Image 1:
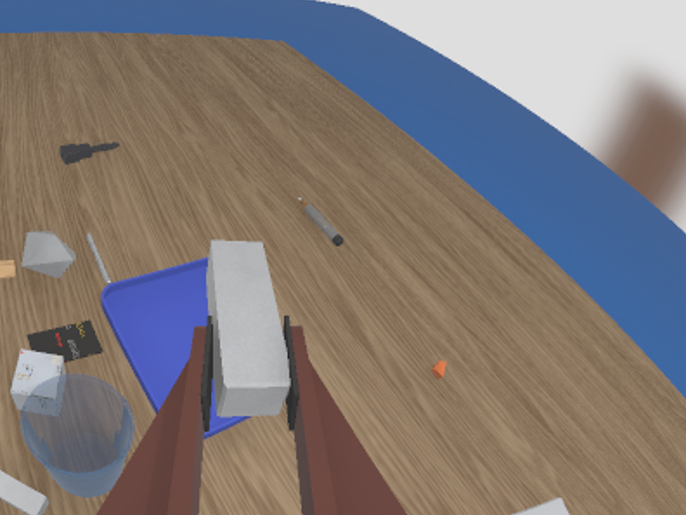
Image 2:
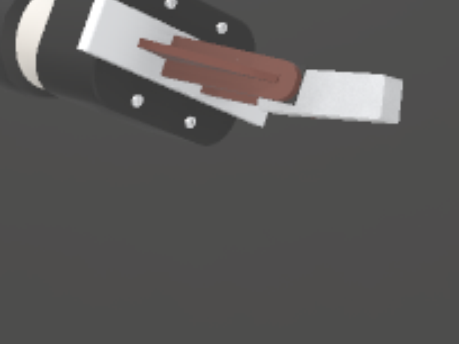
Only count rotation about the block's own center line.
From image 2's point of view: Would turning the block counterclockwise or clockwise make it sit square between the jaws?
clockwise
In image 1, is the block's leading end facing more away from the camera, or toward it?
away
